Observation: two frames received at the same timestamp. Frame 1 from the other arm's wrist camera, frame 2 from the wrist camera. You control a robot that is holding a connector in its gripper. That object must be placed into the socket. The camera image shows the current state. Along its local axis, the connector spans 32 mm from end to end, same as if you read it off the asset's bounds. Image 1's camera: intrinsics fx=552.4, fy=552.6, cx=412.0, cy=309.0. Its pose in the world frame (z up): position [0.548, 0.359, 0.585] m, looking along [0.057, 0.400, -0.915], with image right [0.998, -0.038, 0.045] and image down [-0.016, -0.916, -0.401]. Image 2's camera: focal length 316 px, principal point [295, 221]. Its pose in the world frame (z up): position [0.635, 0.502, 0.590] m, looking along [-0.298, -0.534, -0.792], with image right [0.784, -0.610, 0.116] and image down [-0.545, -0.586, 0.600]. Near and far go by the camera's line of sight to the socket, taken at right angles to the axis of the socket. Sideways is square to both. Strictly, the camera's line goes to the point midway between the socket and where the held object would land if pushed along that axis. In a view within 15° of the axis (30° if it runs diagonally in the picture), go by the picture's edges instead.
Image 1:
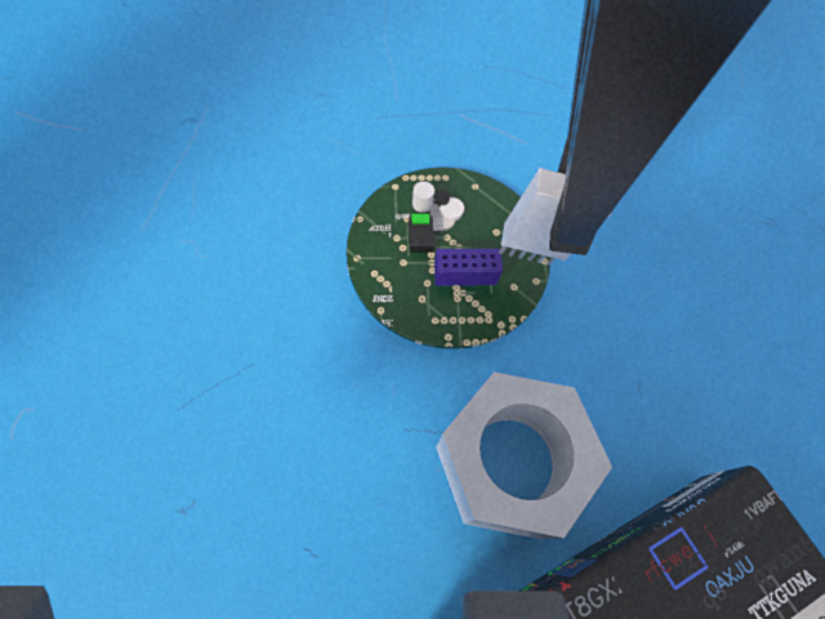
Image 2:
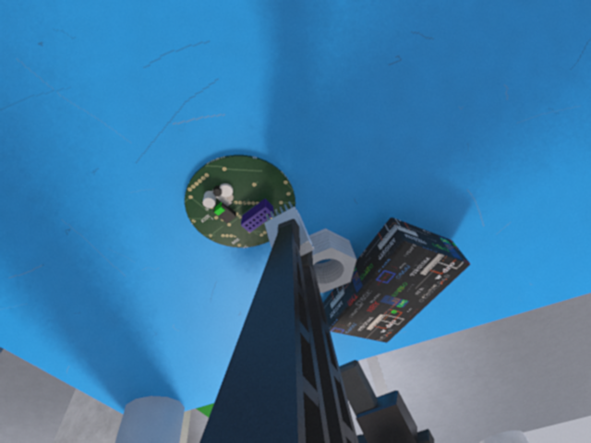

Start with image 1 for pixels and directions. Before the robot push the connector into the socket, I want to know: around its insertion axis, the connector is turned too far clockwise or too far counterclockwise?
Too far clockwise
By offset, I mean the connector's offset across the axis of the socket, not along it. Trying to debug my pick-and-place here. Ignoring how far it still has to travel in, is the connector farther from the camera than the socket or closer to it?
Farther
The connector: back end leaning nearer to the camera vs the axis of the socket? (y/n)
yes
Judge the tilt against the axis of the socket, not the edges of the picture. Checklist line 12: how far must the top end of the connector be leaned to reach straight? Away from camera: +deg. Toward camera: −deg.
3°
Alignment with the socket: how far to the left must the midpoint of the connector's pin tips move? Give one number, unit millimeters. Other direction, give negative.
13
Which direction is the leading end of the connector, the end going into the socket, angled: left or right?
left
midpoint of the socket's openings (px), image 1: [469, 260]
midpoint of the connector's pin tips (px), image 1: [525, 253]
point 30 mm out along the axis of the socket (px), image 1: [489, 192]
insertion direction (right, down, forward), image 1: [-0.05, 0.40, 0.91]
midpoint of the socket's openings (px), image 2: [257, 220]
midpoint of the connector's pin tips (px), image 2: [279, 210]
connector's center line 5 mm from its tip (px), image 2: [281, 216]
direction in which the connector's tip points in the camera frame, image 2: [-0.24, -0.60, 0.76]
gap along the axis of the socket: 4 mm
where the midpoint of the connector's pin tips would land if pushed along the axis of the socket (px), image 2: [278, 205]
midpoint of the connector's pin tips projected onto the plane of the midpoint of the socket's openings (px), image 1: [521, 261]
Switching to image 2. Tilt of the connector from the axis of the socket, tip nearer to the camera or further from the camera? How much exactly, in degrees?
nearer, 1°
